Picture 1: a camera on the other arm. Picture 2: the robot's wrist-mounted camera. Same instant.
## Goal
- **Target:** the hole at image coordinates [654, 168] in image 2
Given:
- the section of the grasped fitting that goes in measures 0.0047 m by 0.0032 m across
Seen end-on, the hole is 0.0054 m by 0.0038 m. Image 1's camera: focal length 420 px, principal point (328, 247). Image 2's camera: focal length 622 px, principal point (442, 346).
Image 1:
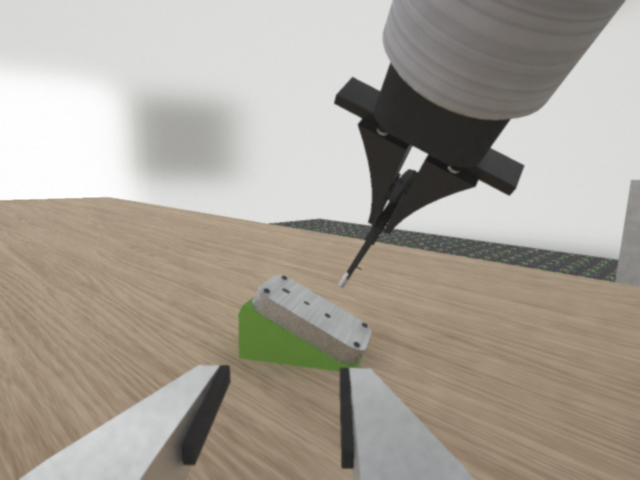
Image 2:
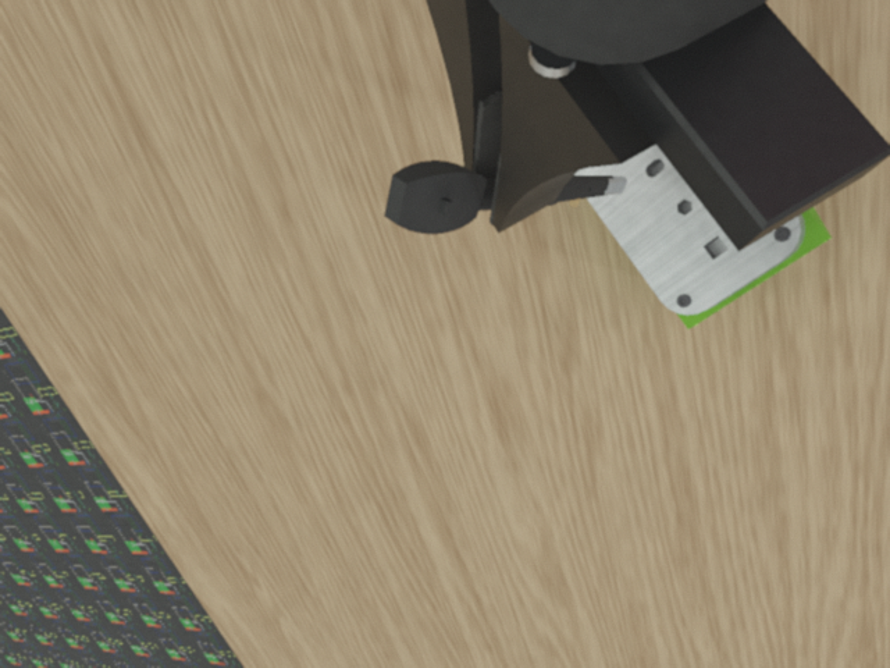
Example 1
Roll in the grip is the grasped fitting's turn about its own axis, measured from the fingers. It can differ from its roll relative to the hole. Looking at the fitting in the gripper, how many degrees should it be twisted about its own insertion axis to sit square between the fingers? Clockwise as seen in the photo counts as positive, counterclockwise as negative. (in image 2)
27°
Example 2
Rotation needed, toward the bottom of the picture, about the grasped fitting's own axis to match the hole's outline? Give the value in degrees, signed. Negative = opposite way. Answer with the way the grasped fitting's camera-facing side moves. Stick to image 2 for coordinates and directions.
27
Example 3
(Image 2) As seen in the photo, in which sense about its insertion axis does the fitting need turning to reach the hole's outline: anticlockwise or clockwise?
clockwise
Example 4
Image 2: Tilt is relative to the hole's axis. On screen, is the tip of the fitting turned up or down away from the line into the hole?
up
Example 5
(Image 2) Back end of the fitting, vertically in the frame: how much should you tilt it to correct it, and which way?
7°, up
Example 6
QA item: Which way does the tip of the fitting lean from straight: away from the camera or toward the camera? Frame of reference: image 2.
The tip leans 9° toward the camera.
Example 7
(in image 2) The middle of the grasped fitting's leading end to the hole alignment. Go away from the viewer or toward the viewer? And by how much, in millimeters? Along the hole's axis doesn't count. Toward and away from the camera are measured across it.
toward, 2.2 mm
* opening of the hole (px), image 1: (327, 315)
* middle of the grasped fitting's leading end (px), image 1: (340, 286)
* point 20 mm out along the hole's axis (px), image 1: (343, 287)
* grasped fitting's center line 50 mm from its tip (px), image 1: (386, 214)
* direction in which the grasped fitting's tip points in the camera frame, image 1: [-0.53, 0.84, 0.08]
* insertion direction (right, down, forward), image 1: [-0.45, 0.85, 0.26]
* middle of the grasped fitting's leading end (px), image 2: (620, 184)
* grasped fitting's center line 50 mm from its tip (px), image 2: (498, 193)
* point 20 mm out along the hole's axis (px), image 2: (631, 162)
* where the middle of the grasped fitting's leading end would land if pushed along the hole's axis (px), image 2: (641, 188)
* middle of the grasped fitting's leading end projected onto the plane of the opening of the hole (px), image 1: (327, 310)
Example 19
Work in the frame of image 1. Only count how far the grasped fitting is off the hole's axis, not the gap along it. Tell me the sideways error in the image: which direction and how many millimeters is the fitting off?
Left, 1.7 mm
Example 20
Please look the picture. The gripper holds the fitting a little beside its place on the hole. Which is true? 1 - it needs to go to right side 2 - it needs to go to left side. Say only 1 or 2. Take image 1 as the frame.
1
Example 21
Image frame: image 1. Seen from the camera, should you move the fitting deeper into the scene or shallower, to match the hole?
Shallower
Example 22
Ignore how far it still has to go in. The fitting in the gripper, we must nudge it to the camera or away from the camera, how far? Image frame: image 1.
To the camera, 6.2 mm.
